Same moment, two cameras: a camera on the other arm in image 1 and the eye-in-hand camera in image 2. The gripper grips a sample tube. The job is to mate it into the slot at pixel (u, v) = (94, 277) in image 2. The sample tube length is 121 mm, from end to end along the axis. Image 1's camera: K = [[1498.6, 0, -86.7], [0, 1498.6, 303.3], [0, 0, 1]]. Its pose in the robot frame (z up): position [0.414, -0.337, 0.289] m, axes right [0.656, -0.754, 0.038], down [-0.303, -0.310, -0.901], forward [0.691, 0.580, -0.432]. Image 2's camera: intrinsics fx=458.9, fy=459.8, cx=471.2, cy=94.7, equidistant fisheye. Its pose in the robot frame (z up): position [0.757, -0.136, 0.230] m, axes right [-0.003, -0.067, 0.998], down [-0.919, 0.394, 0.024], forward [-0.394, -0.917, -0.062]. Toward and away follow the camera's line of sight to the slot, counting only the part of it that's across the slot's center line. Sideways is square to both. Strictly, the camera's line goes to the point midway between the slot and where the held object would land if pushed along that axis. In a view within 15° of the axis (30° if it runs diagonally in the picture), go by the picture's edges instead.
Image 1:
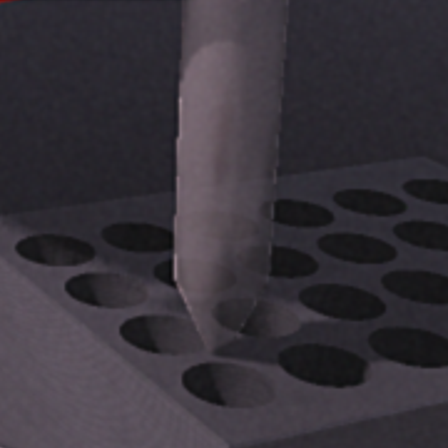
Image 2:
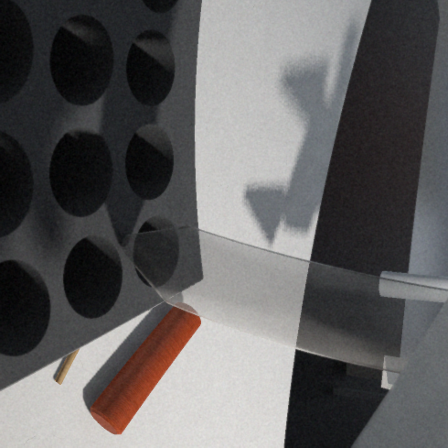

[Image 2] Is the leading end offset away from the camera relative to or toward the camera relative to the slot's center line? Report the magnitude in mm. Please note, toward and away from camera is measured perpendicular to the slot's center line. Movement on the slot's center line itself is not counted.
Away, 8.2 mm
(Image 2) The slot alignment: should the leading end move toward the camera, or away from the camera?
Toward
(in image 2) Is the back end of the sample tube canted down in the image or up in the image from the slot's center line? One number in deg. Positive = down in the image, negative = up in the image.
5
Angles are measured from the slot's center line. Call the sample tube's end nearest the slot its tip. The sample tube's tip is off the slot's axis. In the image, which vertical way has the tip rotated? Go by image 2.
Up
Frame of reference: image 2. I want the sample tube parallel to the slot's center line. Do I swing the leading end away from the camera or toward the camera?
Away
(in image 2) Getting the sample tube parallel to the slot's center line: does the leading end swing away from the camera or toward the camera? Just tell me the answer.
Away
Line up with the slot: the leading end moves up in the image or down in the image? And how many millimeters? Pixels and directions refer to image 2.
Down, 10.9 mm
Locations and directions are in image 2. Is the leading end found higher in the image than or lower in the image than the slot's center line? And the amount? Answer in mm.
Higher, 10.9 mm
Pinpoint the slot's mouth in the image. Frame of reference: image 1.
[164, 334]
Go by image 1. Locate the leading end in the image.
[217, 346]
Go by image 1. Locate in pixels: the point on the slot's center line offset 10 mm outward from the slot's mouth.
[169, 295]
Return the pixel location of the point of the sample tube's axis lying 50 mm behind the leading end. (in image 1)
[227, 144]
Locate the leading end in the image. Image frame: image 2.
[128, 244]
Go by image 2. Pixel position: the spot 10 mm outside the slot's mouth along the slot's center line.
[120, 287]
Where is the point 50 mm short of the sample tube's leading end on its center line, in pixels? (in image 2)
[299, 303]
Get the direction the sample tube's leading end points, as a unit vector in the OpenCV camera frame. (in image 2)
[-0.99, -0.16, 0.02]
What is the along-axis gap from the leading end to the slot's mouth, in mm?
1.7 mm
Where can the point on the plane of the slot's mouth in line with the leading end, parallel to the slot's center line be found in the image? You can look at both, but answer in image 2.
[123, 242]
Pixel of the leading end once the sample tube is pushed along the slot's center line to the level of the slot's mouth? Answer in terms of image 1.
[216, 353]
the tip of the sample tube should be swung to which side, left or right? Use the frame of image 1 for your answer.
left
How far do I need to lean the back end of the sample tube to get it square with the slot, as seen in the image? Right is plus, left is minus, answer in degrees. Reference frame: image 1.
4°
